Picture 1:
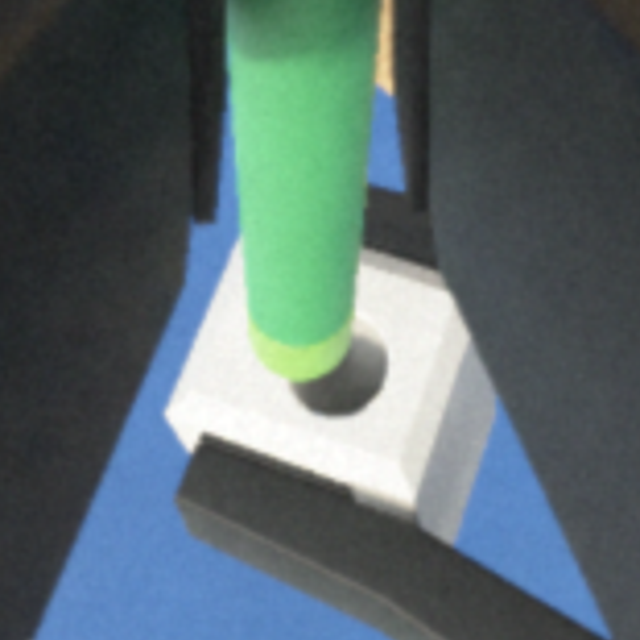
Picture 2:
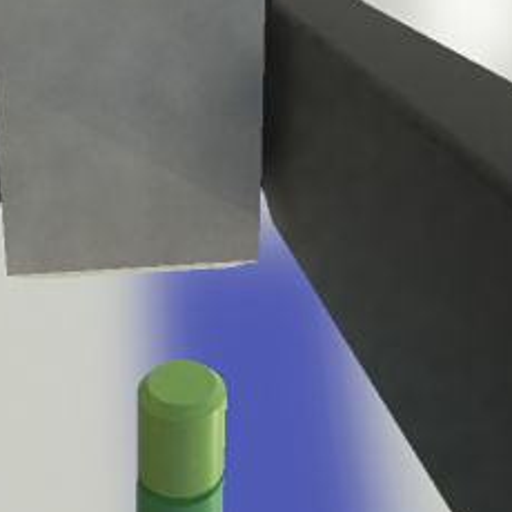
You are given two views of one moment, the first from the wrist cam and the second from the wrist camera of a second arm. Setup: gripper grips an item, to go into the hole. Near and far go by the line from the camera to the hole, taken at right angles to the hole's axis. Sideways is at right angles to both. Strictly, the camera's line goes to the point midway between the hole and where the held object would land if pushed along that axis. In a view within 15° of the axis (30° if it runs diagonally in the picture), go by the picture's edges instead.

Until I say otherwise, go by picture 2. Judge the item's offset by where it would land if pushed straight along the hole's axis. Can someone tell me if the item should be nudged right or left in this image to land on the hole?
It should be nudged left.

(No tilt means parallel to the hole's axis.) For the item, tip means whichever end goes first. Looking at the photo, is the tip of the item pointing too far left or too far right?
It's pointing too far right.

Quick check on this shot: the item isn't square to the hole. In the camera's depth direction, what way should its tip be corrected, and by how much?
Toward the camera, 6°

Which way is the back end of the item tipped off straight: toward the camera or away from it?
The back end is tipped toward the camera.
